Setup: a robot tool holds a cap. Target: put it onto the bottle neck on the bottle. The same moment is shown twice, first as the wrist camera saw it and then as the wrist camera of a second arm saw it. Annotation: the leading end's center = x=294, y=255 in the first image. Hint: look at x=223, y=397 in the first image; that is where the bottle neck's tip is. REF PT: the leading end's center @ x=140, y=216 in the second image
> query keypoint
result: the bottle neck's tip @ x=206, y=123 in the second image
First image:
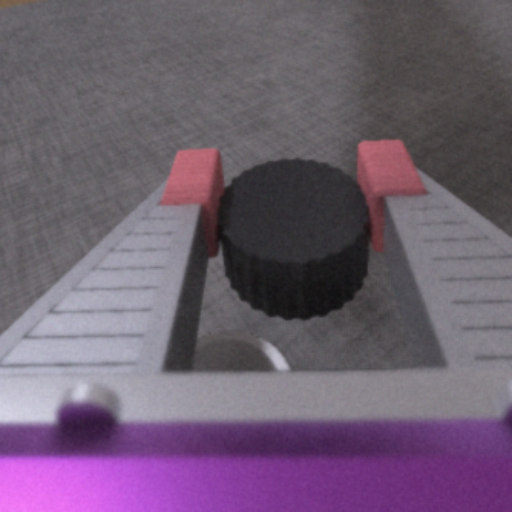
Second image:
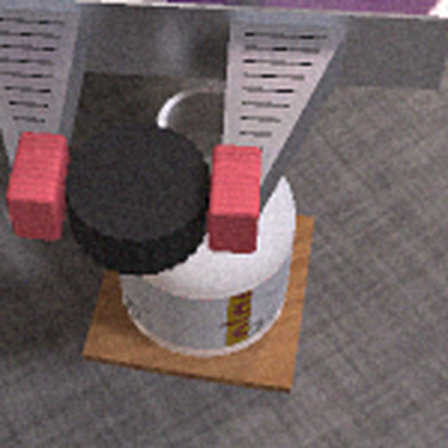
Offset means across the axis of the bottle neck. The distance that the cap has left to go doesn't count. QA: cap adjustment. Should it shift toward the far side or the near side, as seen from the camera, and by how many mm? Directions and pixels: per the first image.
Near side, 21 mm
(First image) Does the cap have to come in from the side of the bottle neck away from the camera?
Yes
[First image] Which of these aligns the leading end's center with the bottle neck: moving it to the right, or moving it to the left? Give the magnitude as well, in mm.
13 mm left
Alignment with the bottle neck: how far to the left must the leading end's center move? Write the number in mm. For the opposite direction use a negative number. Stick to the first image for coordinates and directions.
13
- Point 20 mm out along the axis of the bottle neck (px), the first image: x=205, y=285
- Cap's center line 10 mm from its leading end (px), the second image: x=137, y=184
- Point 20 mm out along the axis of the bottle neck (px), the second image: x=208, y=53
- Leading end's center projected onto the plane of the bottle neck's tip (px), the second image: x=140, y=218
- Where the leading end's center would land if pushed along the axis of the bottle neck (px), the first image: x=295, y=257
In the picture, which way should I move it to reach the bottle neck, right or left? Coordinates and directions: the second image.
right
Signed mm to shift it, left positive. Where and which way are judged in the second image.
-13 mm
